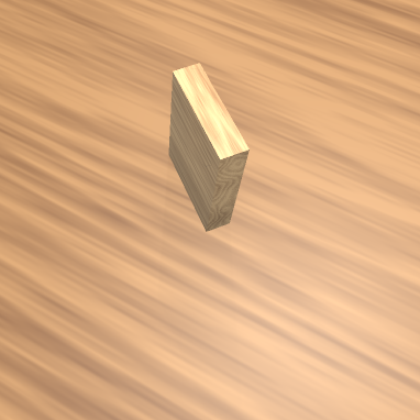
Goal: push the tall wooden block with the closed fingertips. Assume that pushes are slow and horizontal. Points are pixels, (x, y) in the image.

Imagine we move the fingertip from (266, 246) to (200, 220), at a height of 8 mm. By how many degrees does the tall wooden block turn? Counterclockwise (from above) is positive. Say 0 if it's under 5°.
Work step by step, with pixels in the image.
In the image, it goes mostly left.
The center of mass is at (203, 152). Projected to the push's height, it's at (199, 180).
The push's line passes below the center of mass.
Pushing left, below the center of mass, turns it clockwise.
Answer: -11
